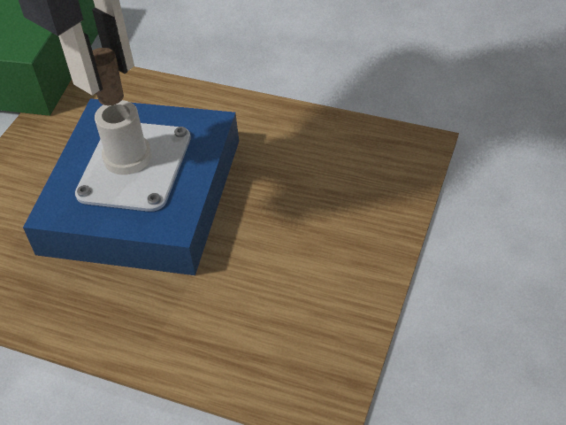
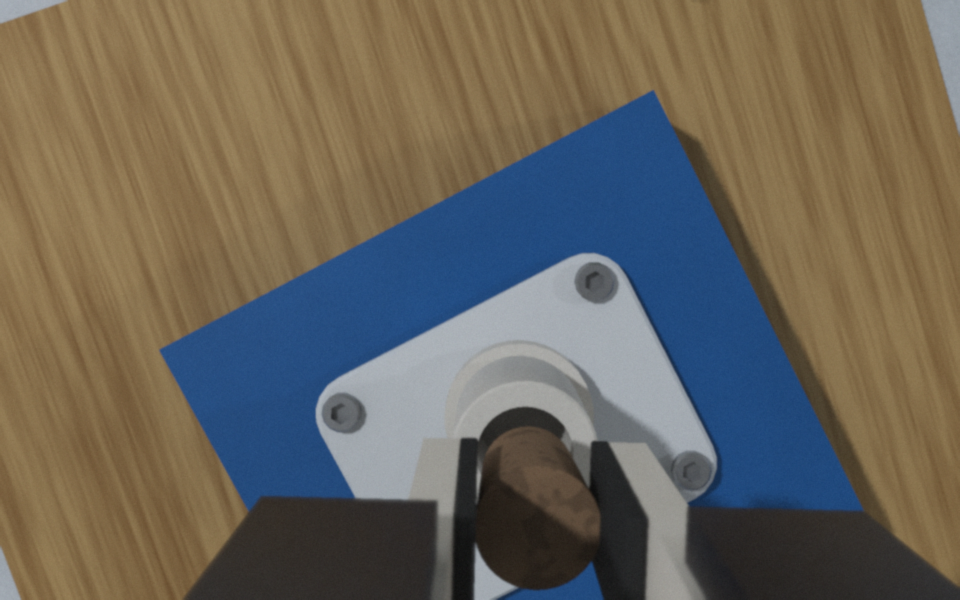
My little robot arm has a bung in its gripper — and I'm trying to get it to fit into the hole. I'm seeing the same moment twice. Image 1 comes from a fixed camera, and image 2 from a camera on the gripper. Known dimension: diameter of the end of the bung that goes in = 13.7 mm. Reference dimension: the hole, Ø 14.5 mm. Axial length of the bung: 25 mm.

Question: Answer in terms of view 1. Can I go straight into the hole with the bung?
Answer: Yes. It's lined up and straight, so slide it straight in.
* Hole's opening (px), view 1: (115, 113)
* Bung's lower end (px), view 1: (111, 97)
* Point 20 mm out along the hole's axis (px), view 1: (107, 83)
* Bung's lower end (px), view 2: (528, 471)
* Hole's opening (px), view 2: (524, 454)
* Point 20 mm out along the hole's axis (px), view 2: (530, 492)
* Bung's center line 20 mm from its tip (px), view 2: (535, 515)
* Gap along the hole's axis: 10.8 mm
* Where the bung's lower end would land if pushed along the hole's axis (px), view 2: (524, 452)
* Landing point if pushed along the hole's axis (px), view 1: (115, 113)

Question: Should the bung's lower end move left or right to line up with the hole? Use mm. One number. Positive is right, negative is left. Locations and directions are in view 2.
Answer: 0.0
